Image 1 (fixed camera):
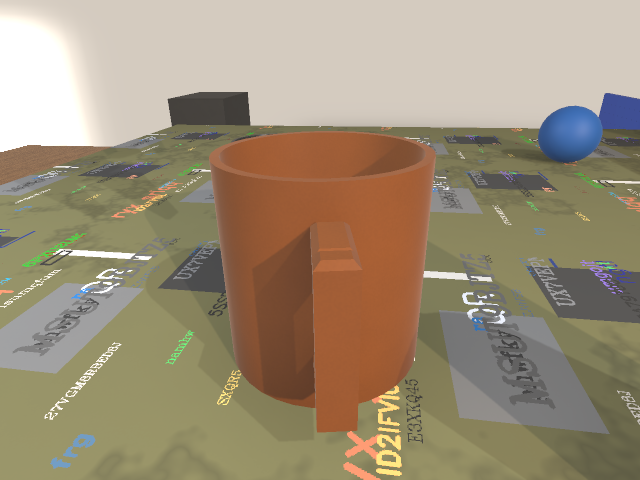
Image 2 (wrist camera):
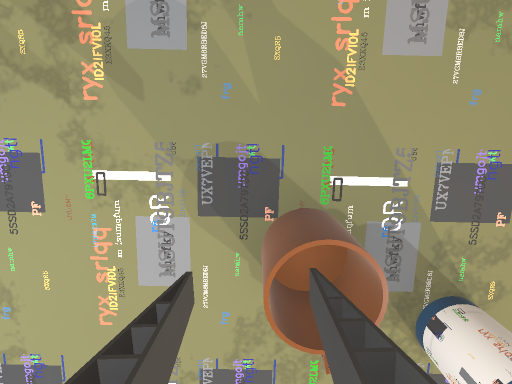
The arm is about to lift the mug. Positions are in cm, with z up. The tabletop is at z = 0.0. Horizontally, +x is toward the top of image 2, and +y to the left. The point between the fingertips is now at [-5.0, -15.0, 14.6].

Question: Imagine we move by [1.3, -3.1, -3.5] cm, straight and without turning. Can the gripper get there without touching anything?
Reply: Yes.

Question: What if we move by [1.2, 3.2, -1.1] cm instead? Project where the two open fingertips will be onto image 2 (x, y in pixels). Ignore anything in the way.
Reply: [131, 254] and [240, 251]

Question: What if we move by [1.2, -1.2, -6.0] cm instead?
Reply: [229, 225] and [313, 223]

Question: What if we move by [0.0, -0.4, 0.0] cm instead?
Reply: [201, 287] and [317, 284]

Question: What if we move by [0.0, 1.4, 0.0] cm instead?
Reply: [162, 287] and [278, 283]
